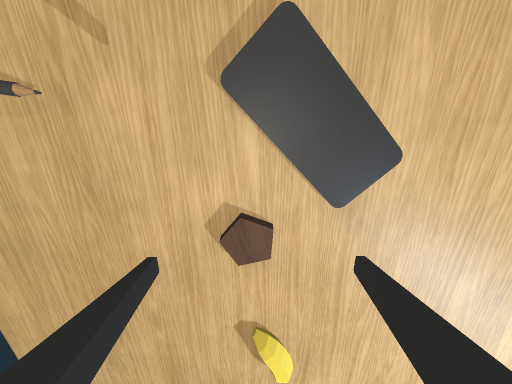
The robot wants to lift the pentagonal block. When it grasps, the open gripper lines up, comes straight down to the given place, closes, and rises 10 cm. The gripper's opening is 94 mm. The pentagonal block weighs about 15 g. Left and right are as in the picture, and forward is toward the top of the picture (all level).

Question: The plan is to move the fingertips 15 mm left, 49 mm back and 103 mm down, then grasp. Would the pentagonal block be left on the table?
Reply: No

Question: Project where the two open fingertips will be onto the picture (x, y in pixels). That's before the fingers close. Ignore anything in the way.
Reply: [197, 237] and [287, 237]

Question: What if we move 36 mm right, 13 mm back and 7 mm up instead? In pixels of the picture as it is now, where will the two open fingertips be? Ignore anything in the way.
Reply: [231, 296] and [432, 295]

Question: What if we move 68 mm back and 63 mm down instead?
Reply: [203, 279] and [309, 279]

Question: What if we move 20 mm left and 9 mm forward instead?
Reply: [112, 246] and [315, 245]

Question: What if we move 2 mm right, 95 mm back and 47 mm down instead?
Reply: [203, 318] and [313, 318]

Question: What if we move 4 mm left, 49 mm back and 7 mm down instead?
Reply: [169, 323] and [328, 323]

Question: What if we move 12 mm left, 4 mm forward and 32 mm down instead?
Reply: [161, 224] and [312, 224]

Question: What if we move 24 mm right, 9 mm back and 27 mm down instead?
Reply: [219, 247] and [370, 246]

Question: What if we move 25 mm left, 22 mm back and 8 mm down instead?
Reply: [125, 287] and [295, 286]
